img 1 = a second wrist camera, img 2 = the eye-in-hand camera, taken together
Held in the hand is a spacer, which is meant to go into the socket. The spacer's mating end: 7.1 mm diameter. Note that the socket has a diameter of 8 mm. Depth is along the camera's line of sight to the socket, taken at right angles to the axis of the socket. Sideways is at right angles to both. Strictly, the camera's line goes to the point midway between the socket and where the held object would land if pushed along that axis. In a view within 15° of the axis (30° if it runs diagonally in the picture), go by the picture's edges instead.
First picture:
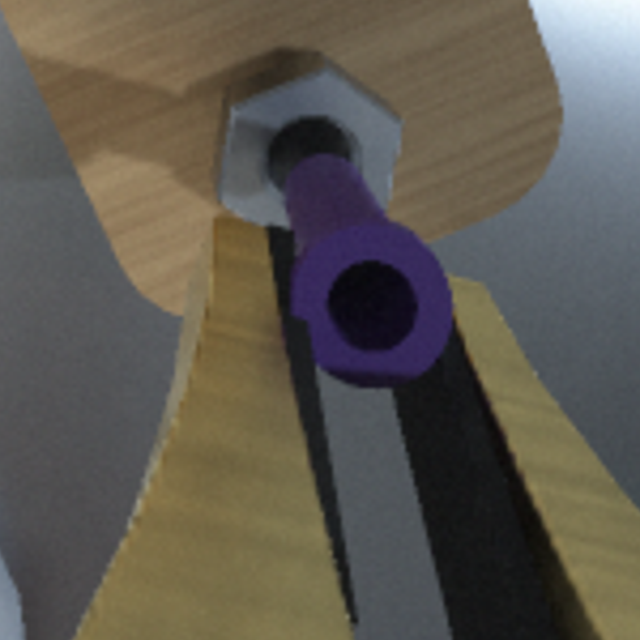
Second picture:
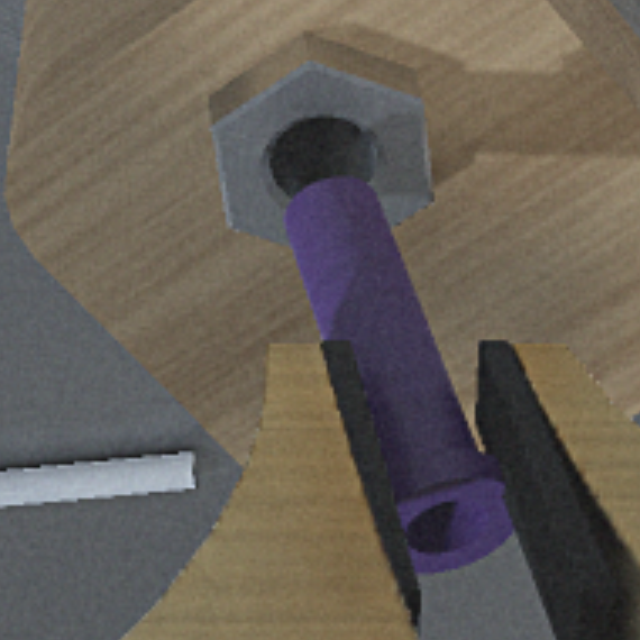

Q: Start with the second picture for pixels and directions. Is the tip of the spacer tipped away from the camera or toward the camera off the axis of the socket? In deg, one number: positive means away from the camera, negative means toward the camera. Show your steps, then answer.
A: If it were straight, the spacer would be seen about 36° from end-on
It's seen about 50° from end-on
Its back end leans 50 - 36 = 14° away from the camera, so its tip points toward the camera
So: -14
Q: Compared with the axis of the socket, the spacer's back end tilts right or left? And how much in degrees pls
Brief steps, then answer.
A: Tip at [331, 211]
20 mm back along its center line: [417, 446]
If it were straight, that would be at [362, 402]
The difference has a component of 47.7 px right
At about 16.02 px/mm, that's 47.7 / 16.02 = 3.0 mm
Its back end leans asin(3.0 / 20) = 9° that way, so its tip points left
So: Right, 9 deg
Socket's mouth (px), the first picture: [311, 163]
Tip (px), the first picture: [325, 196]
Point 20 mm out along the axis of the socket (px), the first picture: [371, 296]
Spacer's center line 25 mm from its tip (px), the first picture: [370, 301]
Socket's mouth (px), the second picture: [324, 167]
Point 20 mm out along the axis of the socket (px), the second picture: [352, 342]
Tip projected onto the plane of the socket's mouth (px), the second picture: [323, 166]
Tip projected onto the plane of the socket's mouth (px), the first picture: [311, 164]
